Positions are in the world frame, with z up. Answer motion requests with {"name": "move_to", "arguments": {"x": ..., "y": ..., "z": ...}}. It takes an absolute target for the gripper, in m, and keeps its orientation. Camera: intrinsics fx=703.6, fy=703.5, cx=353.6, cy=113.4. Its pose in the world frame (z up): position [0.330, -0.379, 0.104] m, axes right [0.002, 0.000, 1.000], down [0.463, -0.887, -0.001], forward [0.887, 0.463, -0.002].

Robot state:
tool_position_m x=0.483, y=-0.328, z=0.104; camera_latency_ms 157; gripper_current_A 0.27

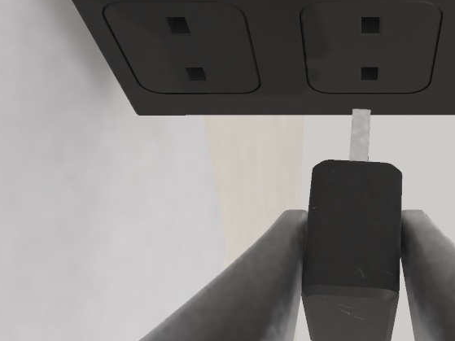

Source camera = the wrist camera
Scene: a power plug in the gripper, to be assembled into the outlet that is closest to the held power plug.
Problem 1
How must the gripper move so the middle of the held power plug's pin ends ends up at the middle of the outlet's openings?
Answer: {"name": "move_to", "arguments": {"x": 0.483, "y": -0.304, "z": 0.106}}
